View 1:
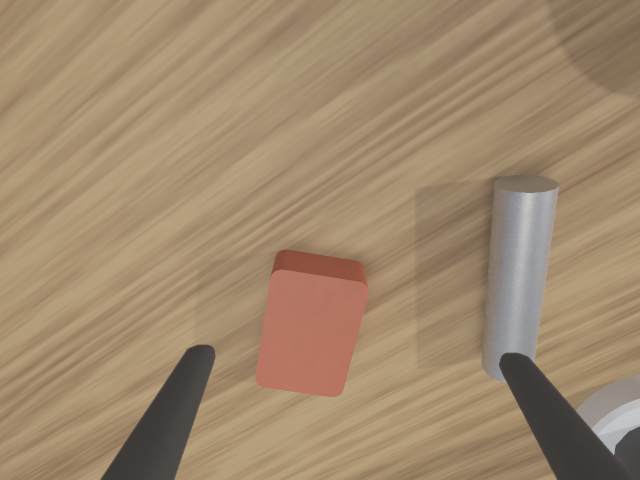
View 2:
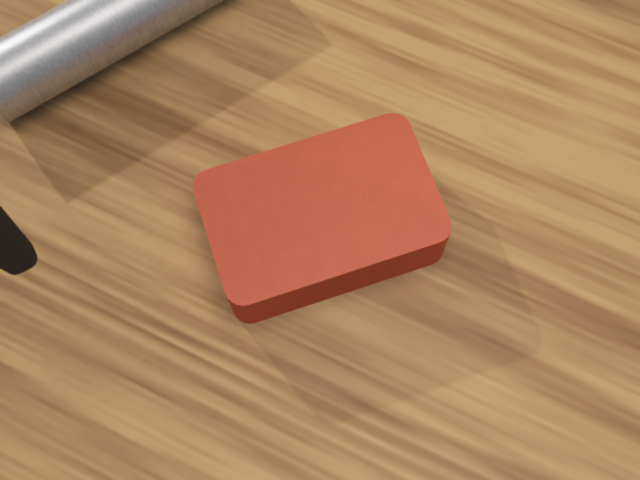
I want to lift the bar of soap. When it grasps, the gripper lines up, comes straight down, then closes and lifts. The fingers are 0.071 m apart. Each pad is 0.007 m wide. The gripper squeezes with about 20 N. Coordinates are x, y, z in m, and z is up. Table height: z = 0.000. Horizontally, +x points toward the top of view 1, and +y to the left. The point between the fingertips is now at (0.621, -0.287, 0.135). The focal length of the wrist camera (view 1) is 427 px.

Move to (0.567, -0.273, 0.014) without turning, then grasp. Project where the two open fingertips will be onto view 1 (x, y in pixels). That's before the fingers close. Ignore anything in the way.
(251, 287) and (378, 291)

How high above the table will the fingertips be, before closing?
0.014 m

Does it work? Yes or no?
Yes
